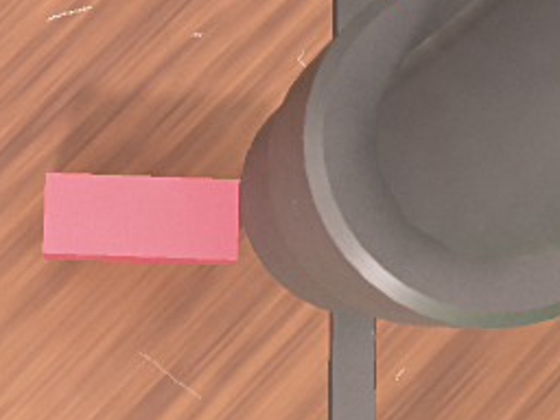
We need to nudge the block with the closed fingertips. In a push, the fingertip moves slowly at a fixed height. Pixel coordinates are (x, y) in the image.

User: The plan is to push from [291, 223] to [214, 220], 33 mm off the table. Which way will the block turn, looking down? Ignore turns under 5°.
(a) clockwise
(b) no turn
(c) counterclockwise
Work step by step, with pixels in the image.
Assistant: In the image, it goes mostly left.
The center of mass is at [137, 220].
The push's line passes through the center of mass.
Pushing left, through the center of mass, slides it with almost no turn.
Answer: b
